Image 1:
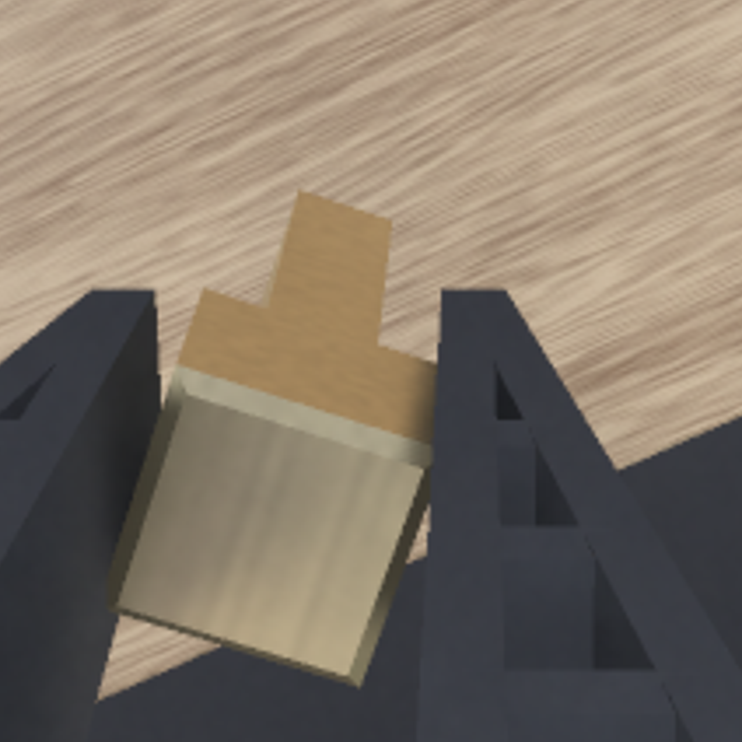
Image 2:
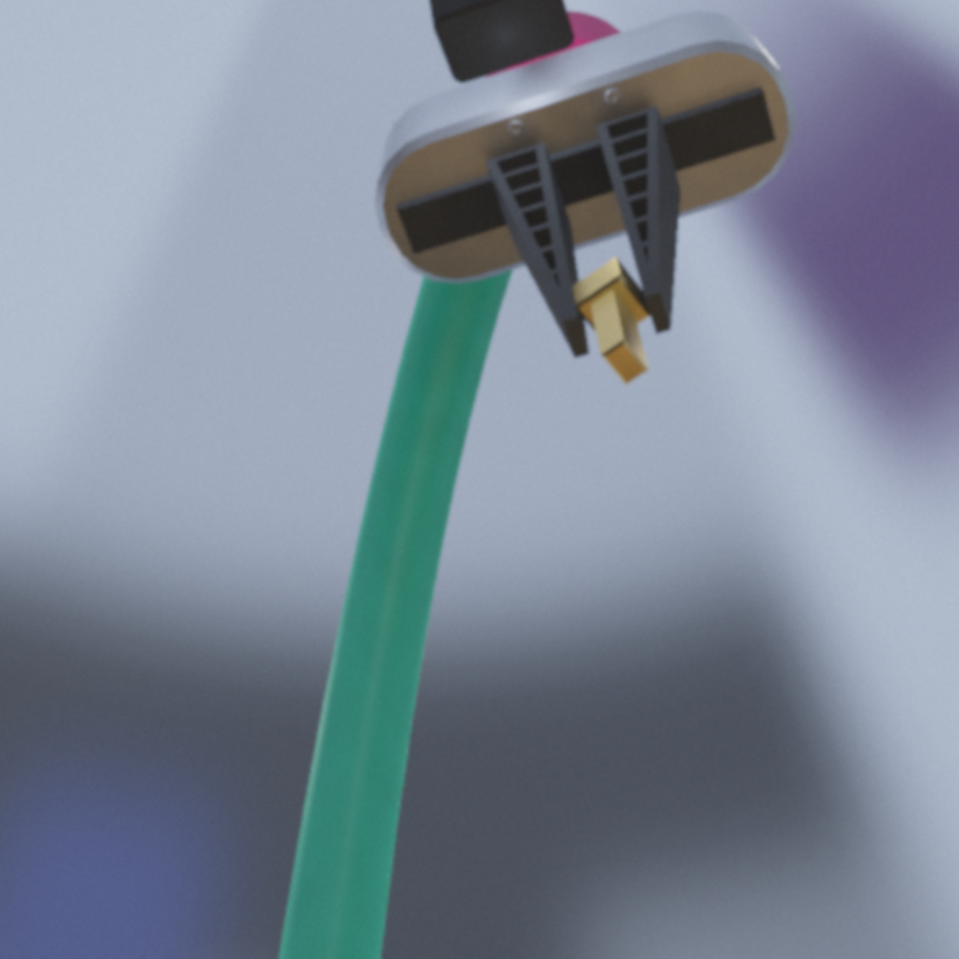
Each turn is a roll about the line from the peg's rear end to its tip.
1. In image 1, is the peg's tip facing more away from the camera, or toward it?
away

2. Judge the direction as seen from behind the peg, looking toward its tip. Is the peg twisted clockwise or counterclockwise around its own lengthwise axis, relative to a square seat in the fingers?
clockwise

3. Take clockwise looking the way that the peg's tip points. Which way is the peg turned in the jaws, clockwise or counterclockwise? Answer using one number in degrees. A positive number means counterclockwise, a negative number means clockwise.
-19.1

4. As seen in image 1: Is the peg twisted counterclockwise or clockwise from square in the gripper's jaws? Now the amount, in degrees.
clockwise, 19.1°

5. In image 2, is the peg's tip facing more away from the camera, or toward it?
toward
